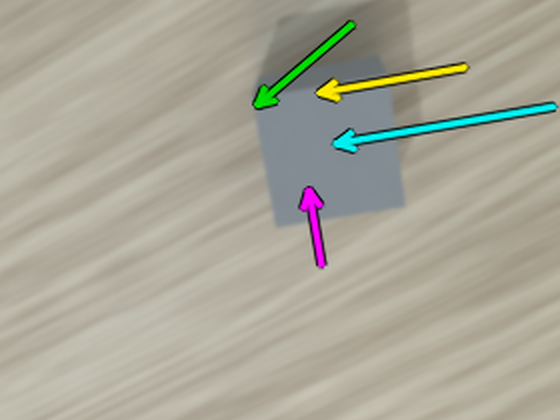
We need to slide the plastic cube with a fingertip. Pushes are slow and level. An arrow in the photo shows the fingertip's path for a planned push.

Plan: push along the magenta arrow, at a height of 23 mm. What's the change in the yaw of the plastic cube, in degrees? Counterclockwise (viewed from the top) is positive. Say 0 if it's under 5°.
-10
